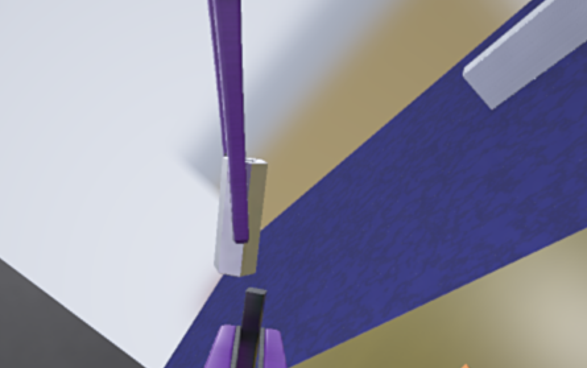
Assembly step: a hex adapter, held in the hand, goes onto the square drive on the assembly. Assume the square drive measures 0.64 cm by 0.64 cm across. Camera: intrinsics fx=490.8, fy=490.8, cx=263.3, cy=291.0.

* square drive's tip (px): [256, 290]
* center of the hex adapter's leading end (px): [234, 269]
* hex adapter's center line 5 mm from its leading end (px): [235, 255]
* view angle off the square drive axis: 76°
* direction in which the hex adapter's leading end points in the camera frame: [-0.11, 0.93, 0.35]
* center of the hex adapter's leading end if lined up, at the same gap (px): [258, 274]
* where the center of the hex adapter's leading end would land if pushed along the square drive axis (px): [232, 286]
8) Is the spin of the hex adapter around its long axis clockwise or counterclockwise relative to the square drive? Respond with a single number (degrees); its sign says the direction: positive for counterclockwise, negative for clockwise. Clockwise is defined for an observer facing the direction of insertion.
-1
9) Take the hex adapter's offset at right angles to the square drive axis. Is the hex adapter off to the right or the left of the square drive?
It's off to the left.
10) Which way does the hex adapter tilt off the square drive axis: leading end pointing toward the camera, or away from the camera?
away
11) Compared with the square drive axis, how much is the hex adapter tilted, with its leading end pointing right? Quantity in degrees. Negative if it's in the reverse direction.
2
